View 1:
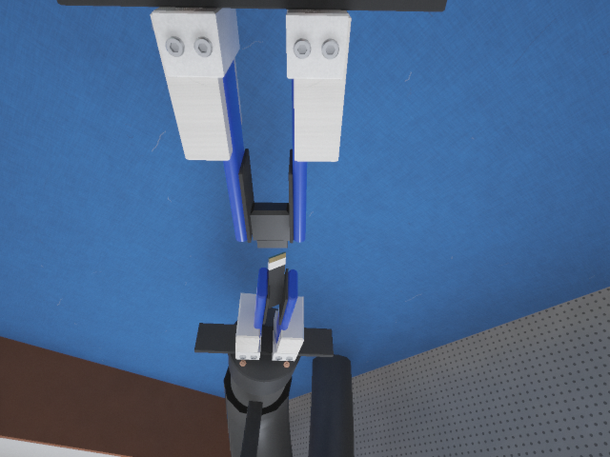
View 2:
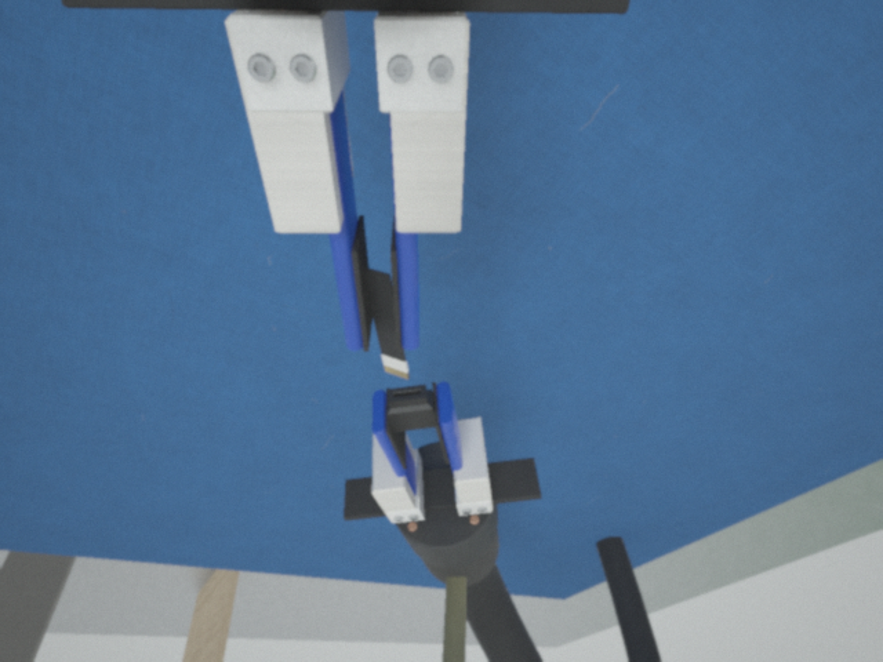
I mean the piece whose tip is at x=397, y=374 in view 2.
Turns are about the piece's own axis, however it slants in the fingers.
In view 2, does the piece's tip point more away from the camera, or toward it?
Away
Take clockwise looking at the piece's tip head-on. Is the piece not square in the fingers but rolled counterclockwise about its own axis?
Yes
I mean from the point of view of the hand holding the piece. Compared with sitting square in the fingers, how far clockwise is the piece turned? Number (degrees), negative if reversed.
27.5
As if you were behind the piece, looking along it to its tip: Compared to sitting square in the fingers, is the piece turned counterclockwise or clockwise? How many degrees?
27.5° clockwise
